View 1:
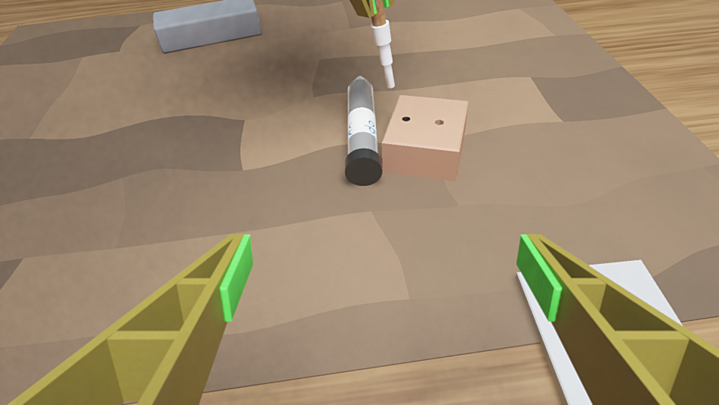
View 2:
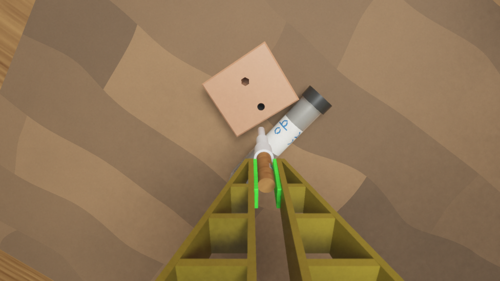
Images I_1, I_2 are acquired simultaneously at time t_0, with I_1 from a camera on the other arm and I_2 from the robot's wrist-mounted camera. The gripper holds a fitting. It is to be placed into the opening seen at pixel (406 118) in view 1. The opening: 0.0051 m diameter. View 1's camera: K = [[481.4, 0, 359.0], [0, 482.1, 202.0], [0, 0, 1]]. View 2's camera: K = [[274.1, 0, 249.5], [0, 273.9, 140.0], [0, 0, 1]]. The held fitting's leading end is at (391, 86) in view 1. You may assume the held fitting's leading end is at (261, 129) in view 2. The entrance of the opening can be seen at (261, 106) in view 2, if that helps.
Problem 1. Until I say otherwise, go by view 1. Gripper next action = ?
Tilt the fitting's back end 8.7 deg right and 2.3 deg closer to the camera, pivoting on its tip. Move the fitting 8.9 mm right and 7.4 mm closer to the camera. Then push it straight in.
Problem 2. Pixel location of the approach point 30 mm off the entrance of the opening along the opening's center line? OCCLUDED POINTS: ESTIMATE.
(406, 73)
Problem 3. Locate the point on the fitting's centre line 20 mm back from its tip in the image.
(385, 54)
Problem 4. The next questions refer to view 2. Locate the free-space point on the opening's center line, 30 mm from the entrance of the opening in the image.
(258, 115)
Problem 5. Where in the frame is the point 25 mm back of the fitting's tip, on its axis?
(262, 147)
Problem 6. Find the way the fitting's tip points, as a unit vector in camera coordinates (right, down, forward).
[0.00, -0.42, 0.91]
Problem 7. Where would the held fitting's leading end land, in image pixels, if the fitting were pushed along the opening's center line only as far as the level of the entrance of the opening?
(262, 123)
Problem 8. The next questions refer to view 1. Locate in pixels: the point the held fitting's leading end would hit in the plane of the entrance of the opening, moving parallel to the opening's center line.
(391, 112)
